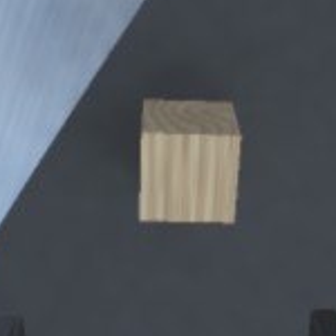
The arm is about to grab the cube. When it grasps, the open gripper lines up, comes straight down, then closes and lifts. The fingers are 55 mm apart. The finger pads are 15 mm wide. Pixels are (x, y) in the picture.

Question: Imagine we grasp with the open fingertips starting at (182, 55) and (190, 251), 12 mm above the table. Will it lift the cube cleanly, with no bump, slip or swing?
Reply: Yes
